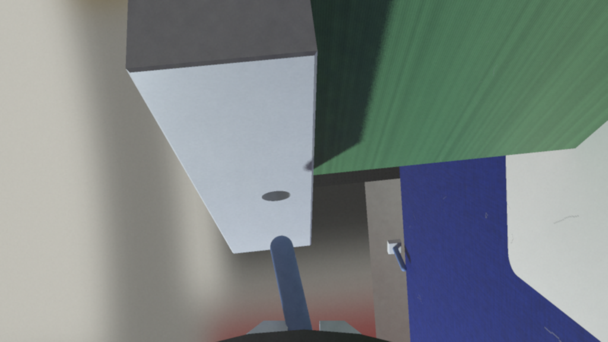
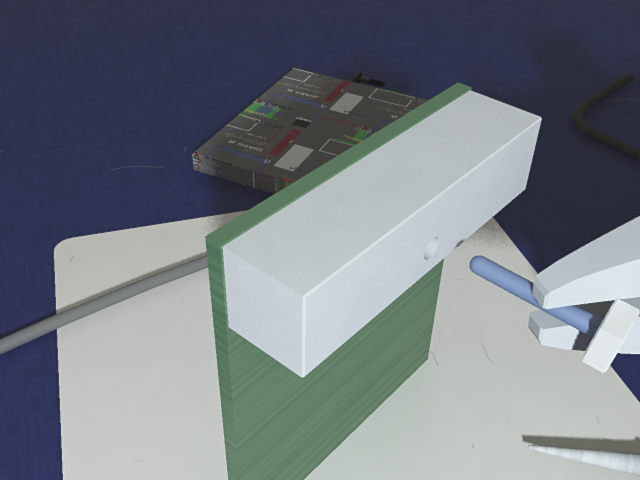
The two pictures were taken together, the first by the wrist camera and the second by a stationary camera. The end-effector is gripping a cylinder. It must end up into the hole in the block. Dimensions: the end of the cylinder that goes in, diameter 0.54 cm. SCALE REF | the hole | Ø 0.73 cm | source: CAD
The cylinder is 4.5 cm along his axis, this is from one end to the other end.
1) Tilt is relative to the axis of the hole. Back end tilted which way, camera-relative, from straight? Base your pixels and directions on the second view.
Away from the camera.
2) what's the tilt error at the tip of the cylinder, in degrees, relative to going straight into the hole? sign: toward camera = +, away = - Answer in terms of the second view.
+8.9°
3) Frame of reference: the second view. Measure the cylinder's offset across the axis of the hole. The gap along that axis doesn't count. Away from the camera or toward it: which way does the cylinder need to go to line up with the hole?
toward
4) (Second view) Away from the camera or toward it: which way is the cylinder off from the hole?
away
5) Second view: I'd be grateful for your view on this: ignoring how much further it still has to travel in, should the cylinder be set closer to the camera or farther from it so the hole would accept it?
closer
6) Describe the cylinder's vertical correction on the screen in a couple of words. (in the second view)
Move it down
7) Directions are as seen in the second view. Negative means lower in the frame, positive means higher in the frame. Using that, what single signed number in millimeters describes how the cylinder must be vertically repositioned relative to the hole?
-2 mm
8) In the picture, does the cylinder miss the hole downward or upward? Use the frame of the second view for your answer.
It misses upward in the picture.
